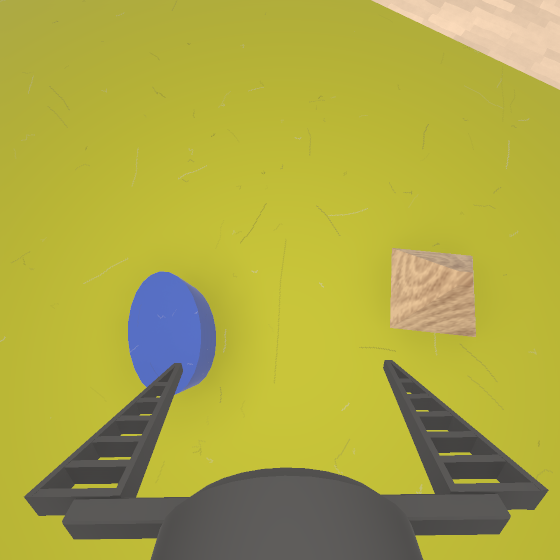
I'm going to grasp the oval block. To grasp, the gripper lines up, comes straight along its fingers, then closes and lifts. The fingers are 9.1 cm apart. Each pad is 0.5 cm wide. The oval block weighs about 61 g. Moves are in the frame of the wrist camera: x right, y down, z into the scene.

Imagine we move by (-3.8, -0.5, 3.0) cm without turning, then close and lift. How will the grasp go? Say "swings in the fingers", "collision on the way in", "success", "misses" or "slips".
success
